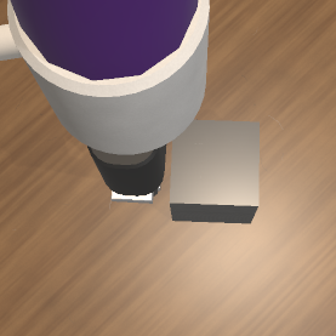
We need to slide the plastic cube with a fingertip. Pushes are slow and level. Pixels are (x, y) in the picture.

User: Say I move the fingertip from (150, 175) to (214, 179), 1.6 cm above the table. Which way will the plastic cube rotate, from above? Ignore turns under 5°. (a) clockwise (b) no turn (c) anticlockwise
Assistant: b
